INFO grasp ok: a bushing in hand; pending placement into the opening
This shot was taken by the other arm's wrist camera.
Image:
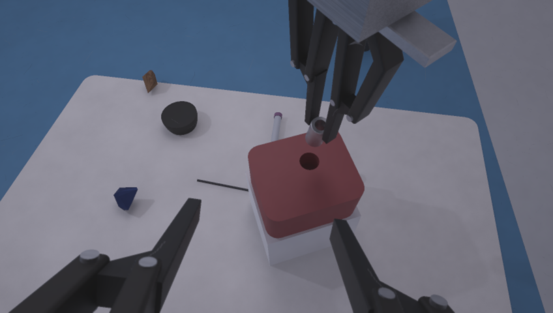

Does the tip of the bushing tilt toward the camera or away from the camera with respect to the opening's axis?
away

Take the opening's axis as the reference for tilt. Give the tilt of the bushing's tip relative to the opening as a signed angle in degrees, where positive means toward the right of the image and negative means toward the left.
-7°

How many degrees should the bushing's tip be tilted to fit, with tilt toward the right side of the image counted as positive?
7°

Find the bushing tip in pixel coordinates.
[314, 138]

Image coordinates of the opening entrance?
[309, 161]

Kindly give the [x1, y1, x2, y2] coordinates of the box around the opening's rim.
[299, 152, 319, 170]

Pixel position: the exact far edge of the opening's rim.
[310, 152]

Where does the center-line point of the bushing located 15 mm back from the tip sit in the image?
[318, 130]

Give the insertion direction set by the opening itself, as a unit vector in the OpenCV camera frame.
[-0.01, 0.50, 0.87]

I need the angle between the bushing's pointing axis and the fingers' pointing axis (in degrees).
9

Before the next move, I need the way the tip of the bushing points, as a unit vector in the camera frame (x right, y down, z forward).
[-0.11, 0.38, 0.92]

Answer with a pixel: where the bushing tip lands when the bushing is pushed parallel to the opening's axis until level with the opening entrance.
[310, 160]

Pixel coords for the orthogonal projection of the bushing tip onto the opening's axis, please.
[313, 139]
